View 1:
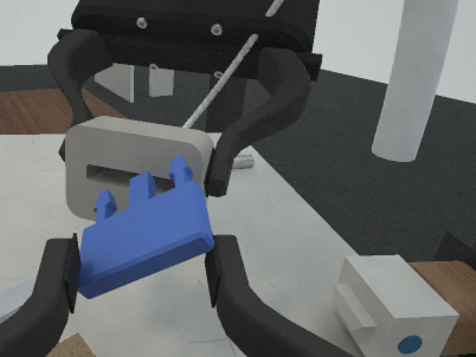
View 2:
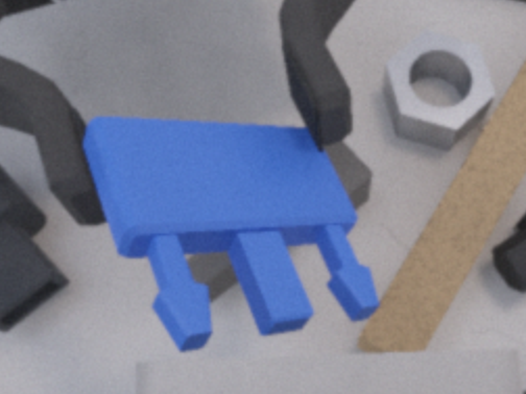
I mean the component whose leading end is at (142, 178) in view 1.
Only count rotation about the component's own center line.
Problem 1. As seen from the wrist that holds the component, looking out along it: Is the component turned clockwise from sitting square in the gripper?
no

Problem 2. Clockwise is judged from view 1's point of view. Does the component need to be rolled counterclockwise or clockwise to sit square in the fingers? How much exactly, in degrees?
30 degrees clockwise

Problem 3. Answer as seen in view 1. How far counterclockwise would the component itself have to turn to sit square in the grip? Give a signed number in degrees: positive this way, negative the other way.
-30

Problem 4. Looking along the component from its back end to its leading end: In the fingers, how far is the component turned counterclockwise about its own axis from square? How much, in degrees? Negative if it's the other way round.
30
